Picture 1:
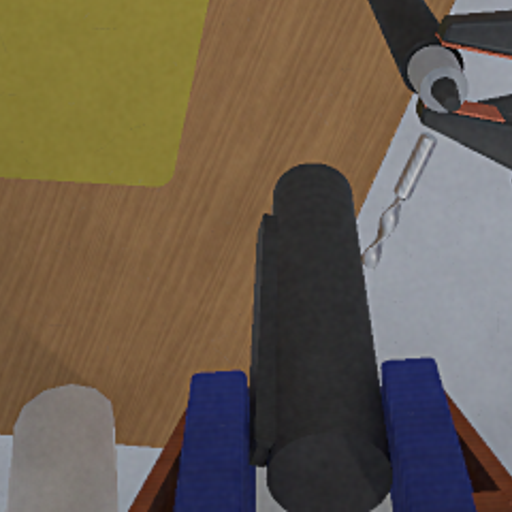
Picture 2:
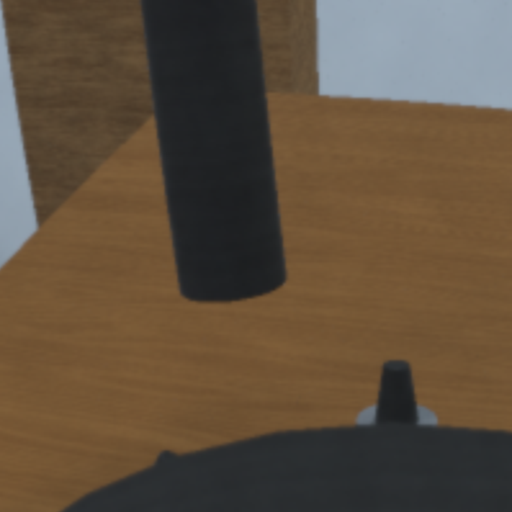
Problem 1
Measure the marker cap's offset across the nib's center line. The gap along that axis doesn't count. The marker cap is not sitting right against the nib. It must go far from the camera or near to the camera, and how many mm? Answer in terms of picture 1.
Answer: Near to the camera, by 8.5 mm.
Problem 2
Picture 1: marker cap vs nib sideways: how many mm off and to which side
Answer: 29.0 mm, left
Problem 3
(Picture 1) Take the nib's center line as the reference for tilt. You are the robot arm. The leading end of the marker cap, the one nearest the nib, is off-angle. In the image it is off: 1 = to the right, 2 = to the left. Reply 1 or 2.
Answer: 1
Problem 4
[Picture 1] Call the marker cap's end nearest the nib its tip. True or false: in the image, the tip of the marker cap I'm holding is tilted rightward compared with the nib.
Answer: True
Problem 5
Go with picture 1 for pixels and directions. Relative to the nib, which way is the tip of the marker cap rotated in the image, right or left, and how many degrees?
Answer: Right, 2.2 degrees
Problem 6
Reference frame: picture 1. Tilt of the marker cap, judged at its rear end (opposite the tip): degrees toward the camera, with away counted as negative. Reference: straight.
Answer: -3.5°
